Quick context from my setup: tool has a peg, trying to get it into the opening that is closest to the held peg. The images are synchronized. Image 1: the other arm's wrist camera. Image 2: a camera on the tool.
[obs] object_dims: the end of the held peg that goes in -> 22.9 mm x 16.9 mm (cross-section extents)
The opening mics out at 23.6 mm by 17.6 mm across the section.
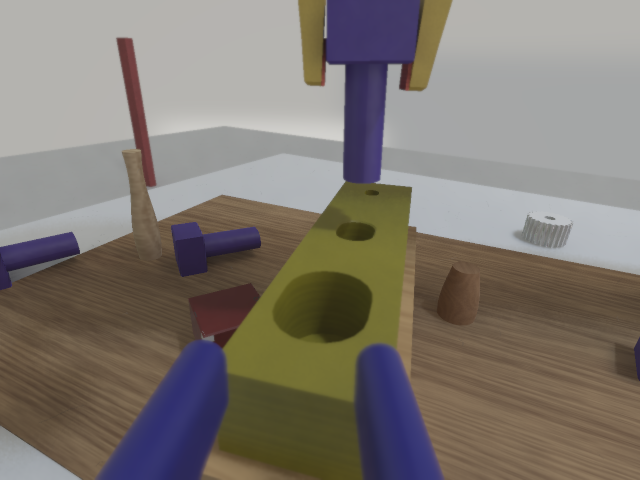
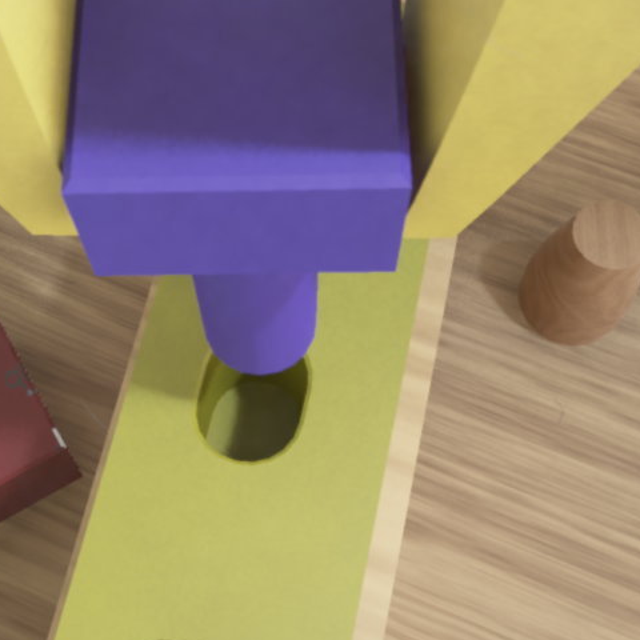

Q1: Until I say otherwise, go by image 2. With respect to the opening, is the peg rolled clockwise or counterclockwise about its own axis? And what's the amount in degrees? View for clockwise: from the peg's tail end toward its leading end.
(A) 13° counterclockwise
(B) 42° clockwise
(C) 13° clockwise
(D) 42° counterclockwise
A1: A
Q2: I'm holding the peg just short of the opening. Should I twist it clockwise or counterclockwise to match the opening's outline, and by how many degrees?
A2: Clockwise, 13 degrees.
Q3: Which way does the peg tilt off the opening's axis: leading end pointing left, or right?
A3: right
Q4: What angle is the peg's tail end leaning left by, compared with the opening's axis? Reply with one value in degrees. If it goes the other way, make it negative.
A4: +2
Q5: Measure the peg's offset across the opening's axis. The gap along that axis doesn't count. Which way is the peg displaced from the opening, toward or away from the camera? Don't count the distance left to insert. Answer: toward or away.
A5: away
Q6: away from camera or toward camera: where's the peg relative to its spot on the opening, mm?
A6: away from camera, 6 mm
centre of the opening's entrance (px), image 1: [355, 230]
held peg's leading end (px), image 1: [361, 176]
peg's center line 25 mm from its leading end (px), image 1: [363, 120]
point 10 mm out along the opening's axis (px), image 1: [357, 210]
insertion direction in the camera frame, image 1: [-0.03, 0.91, 0.42]
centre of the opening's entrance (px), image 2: [252, 392]
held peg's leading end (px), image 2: [260, 302]
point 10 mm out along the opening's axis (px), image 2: [252, 373]
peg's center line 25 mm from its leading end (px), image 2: [253, 230]
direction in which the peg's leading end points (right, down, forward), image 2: [0.06, 0.39, 0.92]
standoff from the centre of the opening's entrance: 24 mm
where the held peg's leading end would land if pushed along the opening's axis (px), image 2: [259, 356]
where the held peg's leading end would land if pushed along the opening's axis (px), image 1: [357, 224]
